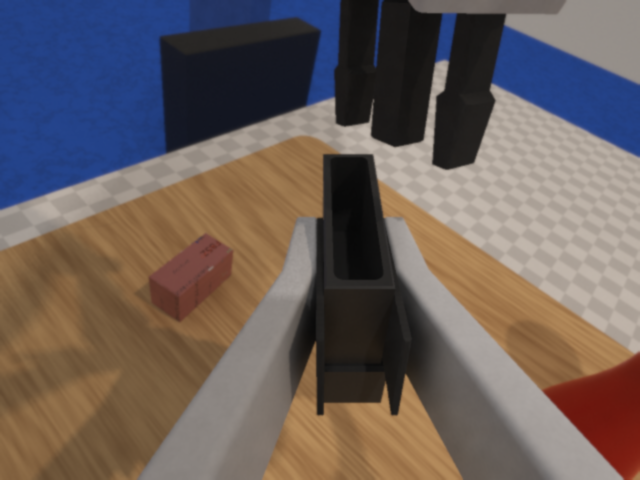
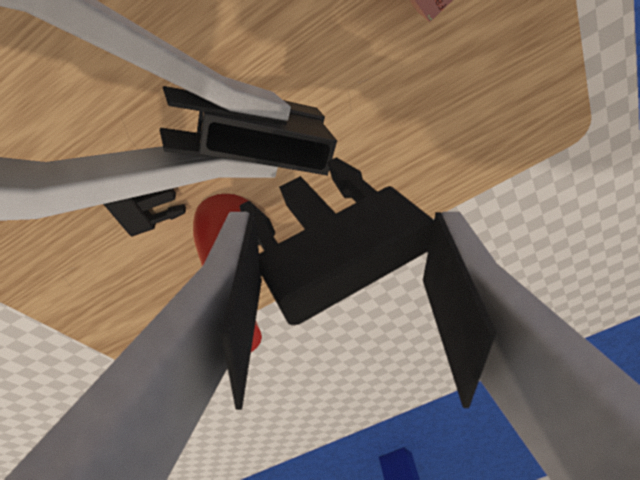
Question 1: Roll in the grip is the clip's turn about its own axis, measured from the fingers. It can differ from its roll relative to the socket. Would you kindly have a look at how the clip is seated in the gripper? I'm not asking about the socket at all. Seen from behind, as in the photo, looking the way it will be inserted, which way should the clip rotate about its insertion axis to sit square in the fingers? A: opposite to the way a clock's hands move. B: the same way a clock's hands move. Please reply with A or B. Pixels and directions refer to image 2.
B
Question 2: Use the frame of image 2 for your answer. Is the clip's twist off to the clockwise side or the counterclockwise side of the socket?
counterclockwise
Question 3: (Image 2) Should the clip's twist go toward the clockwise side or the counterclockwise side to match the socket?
clockwise
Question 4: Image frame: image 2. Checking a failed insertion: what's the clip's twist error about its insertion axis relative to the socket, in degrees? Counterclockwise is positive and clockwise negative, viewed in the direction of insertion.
32.5°
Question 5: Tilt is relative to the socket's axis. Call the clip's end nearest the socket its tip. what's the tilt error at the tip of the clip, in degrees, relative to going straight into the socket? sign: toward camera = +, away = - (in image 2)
+8.4°
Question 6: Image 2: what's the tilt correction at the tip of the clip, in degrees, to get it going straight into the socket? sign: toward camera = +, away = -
-8.4°
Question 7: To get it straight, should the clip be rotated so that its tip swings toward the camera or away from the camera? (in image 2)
Away from the camera
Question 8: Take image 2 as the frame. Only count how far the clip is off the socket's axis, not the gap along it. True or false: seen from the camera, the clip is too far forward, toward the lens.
False
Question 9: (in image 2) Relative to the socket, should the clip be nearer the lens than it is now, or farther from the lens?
Nearer
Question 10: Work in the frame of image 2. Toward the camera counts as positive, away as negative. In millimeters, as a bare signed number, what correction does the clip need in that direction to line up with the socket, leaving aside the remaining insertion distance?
11
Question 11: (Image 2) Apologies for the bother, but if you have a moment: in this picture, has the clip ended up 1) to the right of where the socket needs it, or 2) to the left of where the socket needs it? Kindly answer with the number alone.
1
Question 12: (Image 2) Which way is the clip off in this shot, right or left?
It's off to the right.
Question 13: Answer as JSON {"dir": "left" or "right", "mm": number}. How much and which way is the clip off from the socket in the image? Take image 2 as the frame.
{"dir": "right", "mm": 2}
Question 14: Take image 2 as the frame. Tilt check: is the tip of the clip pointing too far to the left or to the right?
left
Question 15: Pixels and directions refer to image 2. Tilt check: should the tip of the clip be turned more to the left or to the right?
right
